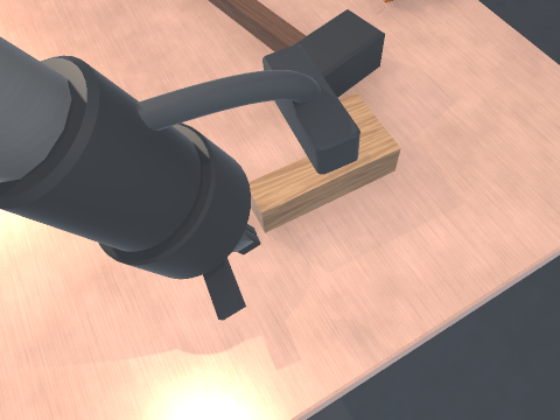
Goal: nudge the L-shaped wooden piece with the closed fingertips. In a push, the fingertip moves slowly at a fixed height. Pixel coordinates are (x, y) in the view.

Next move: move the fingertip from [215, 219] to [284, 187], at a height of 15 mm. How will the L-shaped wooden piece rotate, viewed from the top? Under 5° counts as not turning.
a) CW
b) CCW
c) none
c

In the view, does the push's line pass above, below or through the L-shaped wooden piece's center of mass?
Through it

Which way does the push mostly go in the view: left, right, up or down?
right
